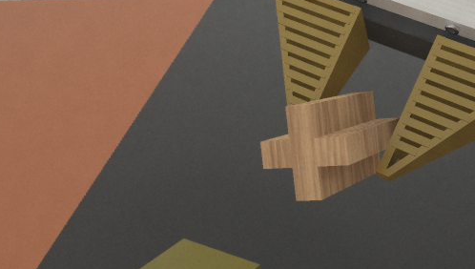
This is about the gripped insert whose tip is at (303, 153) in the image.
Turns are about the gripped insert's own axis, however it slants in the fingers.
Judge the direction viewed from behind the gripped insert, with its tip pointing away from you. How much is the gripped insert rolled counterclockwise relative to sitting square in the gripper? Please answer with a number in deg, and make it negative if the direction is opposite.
-26
